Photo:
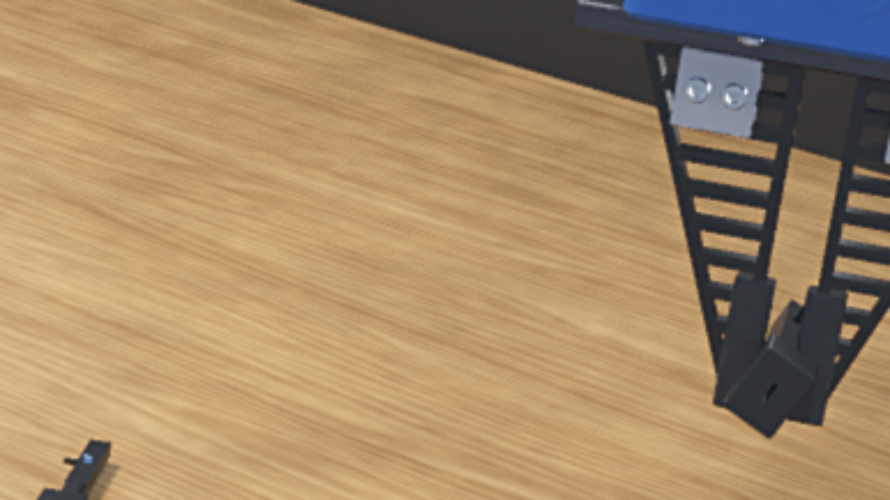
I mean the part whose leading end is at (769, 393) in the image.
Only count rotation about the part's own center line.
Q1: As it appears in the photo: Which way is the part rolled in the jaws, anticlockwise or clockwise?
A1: Clockwise

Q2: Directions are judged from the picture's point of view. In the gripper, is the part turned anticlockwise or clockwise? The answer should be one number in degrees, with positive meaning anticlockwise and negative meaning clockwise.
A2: -25.6

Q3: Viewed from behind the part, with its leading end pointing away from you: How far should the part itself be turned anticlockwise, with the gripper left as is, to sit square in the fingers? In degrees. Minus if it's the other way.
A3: -25.6
